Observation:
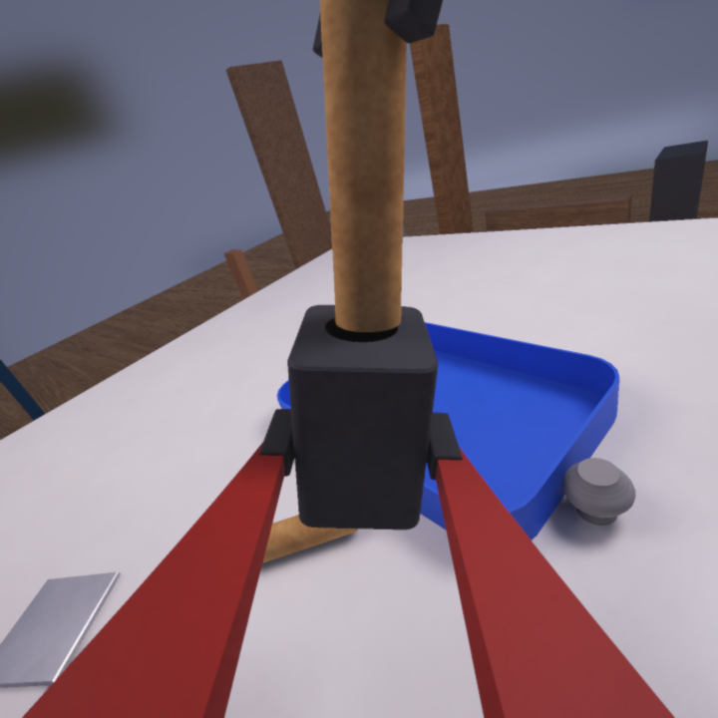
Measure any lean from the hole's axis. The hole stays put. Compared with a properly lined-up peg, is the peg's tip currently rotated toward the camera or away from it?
The tip is rotated 3.1° toward the camera.
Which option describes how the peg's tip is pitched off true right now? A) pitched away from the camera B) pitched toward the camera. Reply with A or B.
B
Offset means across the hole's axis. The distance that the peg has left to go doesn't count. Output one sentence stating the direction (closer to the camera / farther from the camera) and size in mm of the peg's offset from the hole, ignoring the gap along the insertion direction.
The peg is 3.4 mm farther from the camera.
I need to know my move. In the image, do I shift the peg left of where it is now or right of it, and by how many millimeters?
Left of it, 2.3 mm
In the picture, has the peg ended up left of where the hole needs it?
No
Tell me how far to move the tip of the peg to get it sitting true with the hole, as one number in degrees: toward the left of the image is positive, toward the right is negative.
2.3°
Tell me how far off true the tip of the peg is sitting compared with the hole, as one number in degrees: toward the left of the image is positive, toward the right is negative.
-2.3°
